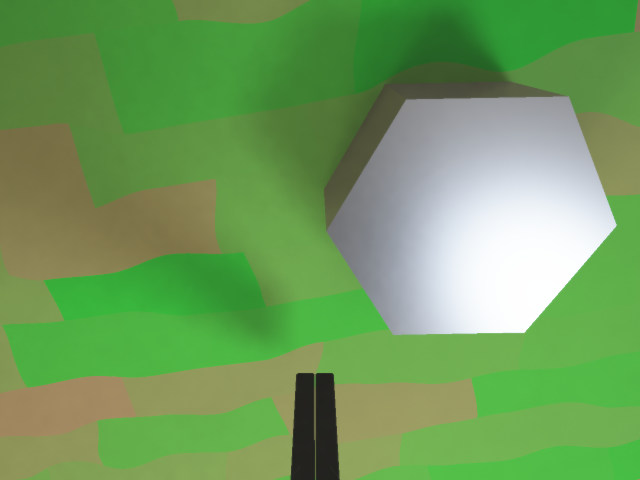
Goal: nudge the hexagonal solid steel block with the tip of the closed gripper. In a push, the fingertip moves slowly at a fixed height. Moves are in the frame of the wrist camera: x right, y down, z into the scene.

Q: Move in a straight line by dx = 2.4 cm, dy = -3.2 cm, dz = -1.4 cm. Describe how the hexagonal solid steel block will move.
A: It slides along with almost no turn.

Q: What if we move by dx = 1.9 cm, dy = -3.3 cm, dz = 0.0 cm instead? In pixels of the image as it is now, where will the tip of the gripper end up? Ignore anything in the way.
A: (378, 287)

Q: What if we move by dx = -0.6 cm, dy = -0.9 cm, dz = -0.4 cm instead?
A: (292, 371)
